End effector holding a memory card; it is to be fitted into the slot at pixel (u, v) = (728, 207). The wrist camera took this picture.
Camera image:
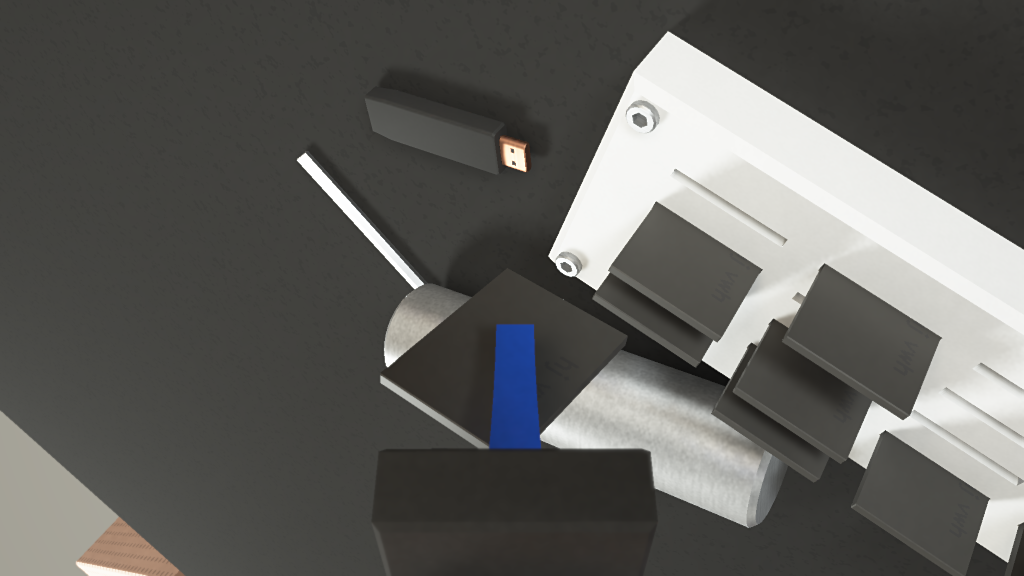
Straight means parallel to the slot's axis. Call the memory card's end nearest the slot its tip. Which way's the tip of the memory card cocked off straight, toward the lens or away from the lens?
Away
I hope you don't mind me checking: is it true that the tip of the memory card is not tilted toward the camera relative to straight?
Yes
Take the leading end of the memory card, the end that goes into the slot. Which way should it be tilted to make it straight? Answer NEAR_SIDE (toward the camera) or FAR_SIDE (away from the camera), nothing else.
NEAR_SIDE
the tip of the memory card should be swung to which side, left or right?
left
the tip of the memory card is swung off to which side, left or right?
right
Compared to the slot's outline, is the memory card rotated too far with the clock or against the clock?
against
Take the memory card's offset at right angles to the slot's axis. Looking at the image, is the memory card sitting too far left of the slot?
Yes
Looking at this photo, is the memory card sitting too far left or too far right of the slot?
It's sitting too far left.
